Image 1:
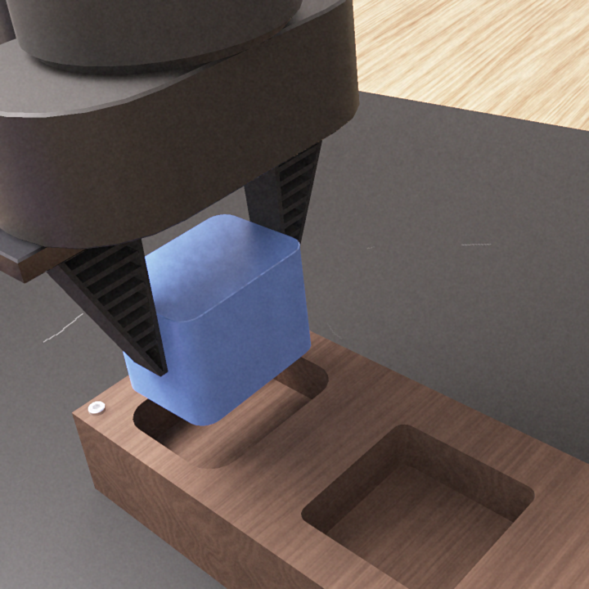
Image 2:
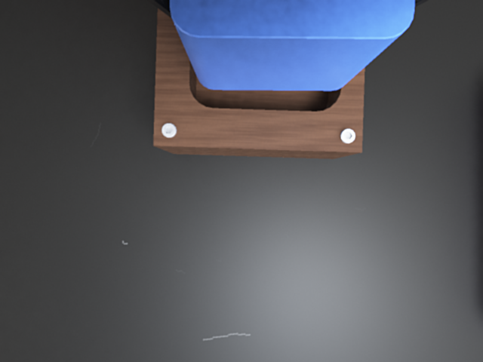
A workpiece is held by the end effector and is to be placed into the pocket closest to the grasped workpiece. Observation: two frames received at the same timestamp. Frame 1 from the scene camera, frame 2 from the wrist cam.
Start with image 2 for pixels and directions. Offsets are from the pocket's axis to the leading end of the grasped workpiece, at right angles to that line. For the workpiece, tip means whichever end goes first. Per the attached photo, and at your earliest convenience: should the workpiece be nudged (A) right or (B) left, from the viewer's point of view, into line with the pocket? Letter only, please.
B
